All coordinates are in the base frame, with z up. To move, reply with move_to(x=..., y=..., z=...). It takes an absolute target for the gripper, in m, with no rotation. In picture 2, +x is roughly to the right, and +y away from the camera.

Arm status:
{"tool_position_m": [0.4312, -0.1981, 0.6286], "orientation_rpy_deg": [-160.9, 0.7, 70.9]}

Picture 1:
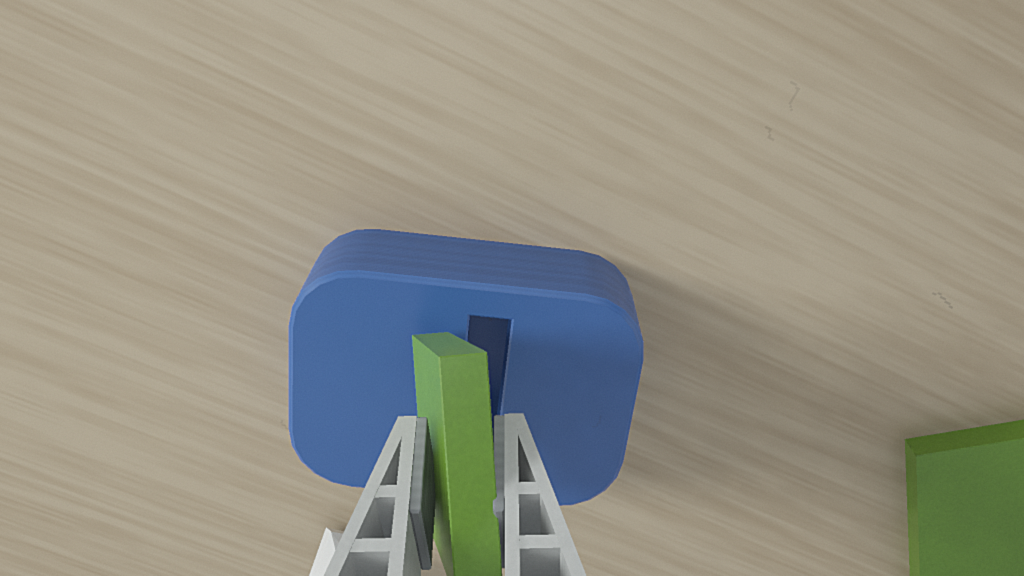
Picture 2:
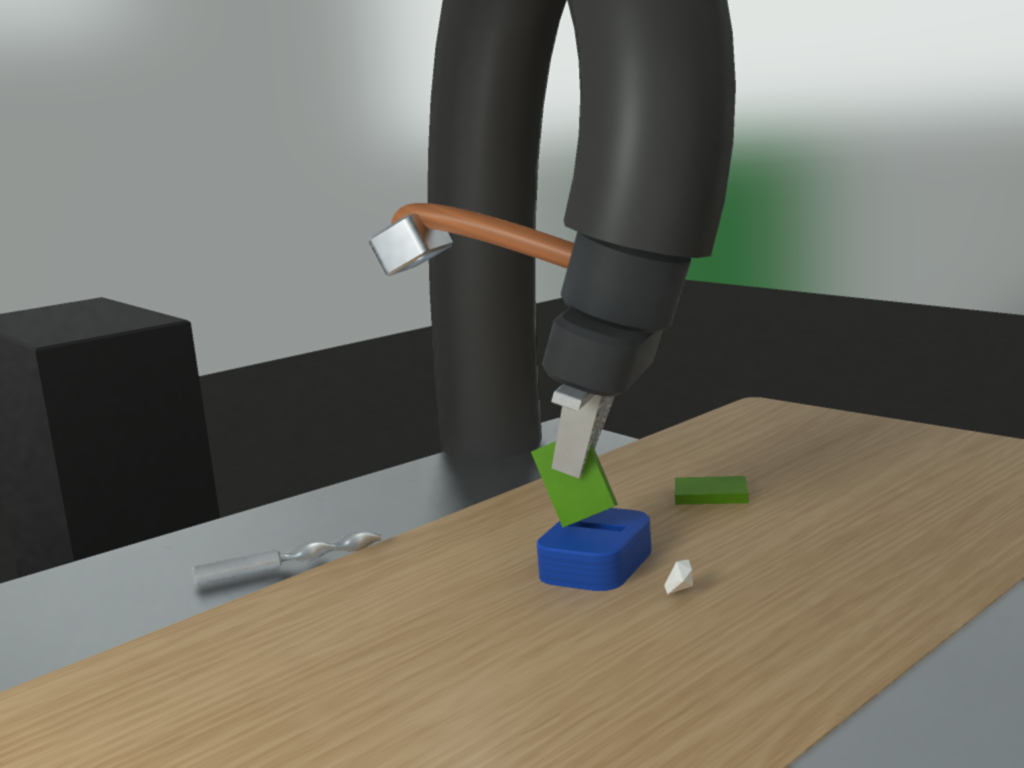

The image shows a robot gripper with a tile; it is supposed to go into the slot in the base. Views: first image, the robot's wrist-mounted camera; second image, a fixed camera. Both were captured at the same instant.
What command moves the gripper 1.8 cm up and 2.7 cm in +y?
move_to(x=0.4312, y=-0.1711, z=0.6466)
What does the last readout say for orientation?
[-160.9, 0.7, 70.9]
